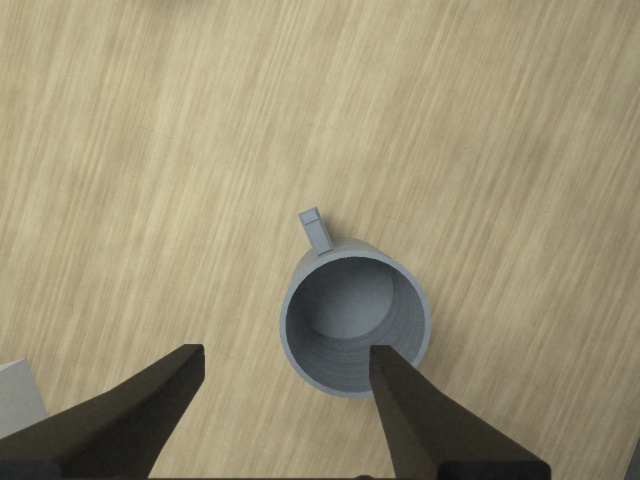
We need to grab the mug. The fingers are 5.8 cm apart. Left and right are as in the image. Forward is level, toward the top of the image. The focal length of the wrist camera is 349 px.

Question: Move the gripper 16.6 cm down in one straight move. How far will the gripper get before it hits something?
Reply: About 14.2 cm

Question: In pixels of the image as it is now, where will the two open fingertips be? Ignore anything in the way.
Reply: [268, 273] and [339, 274]

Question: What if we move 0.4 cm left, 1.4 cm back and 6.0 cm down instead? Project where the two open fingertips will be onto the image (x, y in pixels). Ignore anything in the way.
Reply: [235, 337] and [345, 338]

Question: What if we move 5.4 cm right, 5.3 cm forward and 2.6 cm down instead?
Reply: [351, 210] and [490, 211]

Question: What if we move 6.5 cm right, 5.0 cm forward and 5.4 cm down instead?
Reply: [367, 215] and [483, 215]

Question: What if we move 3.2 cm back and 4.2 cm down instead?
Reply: [234, 388] and [355, 389]

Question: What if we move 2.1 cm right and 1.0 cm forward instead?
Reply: [264, 334] and [429, 335]

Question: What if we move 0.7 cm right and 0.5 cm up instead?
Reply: [221, 367] and [392, 368]

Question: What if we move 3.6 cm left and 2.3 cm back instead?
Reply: [104, 425] and [267, 425]

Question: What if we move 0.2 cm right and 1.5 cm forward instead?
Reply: [207, 319] and [374, 320]
